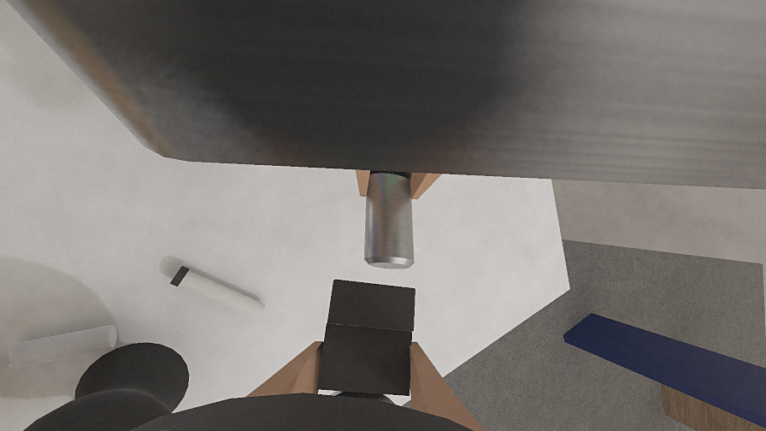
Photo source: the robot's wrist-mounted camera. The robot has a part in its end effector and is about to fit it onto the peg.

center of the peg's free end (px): [389, 265]
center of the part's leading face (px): [372, 287]
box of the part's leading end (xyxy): [333, 278, 416, 295]
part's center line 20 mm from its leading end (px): [366, 348]
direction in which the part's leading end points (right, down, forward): [0.08, -0.92, 0.39]
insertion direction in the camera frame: [0.00, -0.90, 0.43]
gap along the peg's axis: 12 mm
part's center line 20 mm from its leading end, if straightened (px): [370, 348]
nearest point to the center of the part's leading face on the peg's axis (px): [389, 295]
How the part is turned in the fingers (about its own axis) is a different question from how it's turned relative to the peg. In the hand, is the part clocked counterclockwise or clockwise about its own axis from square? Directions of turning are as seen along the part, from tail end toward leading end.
clockwise
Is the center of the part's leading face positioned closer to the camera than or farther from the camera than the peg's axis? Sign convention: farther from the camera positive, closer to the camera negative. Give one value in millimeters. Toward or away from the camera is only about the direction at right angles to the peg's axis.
-14
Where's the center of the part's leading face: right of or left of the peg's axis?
left
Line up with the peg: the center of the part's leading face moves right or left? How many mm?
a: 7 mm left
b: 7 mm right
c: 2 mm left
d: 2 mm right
b
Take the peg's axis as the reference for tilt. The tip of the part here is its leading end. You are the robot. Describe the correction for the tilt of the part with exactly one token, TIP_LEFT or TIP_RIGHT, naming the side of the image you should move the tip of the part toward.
TIP_LEFT
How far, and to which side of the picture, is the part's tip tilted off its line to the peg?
4° to the right
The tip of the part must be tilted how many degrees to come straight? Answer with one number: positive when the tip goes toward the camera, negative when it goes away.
-2°
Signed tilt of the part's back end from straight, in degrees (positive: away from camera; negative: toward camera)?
+2°
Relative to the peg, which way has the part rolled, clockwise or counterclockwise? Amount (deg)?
7° counterclockwise
